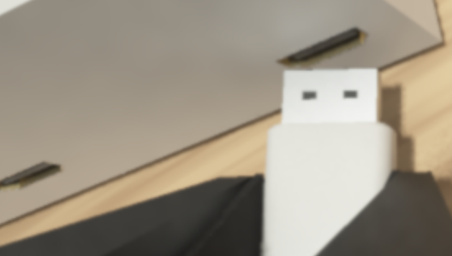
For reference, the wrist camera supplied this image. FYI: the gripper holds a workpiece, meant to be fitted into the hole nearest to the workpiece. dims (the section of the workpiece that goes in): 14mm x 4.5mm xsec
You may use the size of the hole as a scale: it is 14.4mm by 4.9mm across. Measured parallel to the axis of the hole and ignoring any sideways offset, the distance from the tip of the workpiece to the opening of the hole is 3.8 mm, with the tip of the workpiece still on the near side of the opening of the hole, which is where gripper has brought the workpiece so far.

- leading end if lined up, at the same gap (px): [329, 71]
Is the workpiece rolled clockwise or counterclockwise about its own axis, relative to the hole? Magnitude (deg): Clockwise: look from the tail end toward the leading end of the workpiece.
clockwise, 18.9°
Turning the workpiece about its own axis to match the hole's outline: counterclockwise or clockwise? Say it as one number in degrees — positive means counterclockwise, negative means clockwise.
18.9
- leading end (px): [335, 73]
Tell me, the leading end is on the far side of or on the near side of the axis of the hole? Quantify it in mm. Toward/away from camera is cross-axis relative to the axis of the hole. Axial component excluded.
far side, 0.8 mm
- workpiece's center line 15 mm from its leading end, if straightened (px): [352, 162]
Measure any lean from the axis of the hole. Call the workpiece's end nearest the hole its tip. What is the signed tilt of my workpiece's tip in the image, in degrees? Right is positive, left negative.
11.6°
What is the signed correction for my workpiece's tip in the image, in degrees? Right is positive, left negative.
-11.6°
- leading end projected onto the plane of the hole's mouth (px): [331, 51]
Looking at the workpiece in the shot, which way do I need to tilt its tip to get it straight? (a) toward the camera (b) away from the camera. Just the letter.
b
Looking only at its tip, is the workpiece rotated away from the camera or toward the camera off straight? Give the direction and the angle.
Toward the camera, 6.2°
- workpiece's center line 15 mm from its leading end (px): [331, 167]
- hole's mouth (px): [325, 49]
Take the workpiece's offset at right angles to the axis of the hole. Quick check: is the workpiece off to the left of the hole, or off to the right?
It's off to the right.
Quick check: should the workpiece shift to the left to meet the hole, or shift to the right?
It should shift to the left.
